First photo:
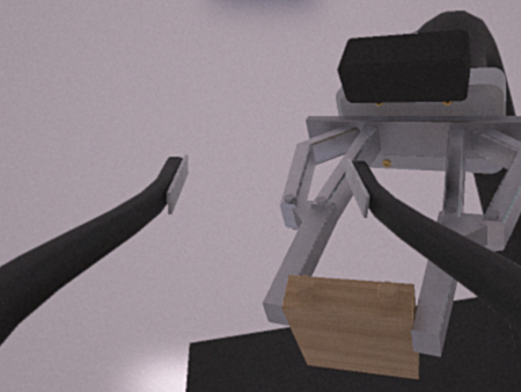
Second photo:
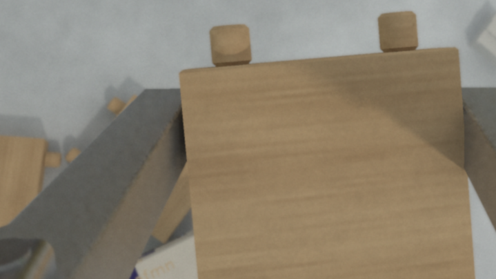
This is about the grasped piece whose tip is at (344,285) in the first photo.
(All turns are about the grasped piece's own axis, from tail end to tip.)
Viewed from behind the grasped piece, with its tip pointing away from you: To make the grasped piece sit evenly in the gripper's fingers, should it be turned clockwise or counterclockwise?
Counterclockwise
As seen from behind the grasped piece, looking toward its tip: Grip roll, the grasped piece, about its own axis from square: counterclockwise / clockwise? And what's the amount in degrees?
7° clockwise
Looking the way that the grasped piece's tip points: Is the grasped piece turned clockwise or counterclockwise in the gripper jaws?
Clockwise
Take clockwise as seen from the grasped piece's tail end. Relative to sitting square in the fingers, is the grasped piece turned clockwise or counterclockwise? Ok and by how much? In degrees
7° clockwise
